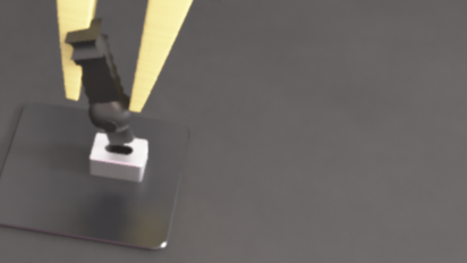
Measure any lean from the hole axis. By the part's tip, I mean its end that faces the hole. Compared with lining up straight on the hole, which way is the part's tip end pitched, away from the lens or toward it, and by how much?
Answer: Toward the lens, 3°
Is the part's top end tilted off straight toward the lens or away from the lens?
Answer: Away from the lens, 3 degrees.
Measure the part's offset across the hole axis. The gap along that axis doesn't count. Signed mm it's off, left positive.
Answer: -1.2 mm
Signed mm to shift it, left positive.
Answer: 1.2 mm
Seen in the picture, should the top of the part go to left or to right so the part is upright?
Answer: right
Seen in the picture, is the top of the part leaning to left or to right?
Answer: left
